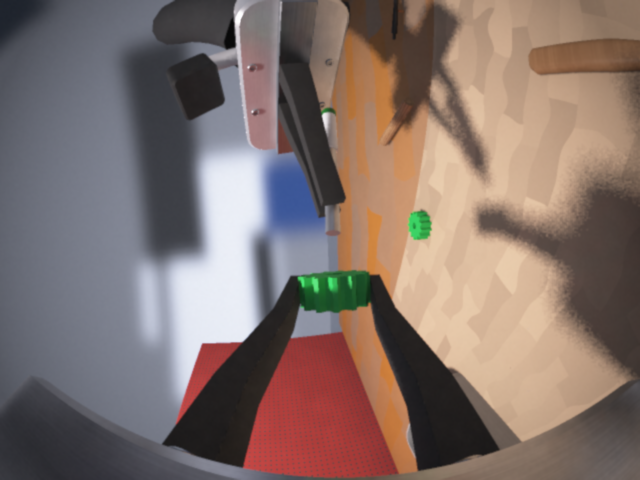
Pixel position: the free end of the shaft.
[333, 233]
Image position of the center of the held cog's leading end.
[333, 273]
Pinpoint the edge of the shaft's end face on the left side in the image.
[325, 233]
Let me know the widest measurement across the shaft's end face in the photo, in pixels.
15
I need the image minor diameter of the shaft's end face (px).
6
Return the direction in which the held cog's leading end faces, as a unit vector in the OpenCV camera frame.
[-0.07, -1.00, 0.04]
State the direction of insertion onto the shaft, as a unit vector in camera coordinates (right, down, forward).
[-0.01, -0.93, 0.37]
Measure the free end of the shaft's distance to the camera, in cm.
10.3 cm
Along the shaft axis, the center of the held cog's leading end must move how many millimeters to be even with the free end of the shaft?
15.0 mm
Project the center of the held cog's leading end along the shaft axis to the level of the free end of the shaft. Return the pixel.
[332, 239]
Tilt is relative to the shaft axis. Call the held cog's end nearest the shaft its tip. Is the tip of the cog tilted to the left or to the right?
The tip is tilted to the left.
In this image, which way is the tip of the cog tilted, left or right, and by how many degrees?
Left, 3 degrees
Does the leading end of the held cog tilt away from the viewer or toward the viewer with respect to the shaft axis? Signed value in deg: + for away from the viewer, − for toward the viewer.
-20
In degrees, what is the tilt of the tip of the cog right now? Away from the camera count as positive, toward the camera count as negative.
-20°
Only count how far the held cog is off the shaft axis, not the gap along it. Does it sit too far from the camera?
Yes.
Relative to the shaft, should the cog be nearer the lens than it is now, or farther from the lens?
Nearer
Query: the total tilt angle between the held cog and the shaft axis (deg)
20
